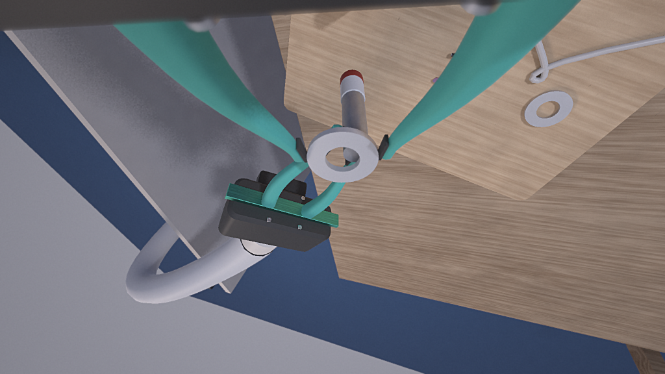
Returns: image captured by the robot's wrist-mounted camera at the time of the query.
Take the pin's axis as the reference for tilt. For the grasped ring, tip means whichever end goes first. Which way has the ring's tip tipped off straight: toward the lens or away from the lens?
Away from the lens, by 3°.
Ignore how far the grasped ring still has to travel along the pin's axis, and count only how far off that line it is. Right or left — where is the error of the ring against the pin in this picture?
Left
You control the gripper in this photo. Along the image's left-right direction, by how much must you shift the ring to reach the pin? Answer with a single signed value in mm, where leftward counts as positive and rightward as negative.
-9.3 mm
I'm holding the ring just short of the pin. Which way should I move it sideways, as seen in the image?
Right.
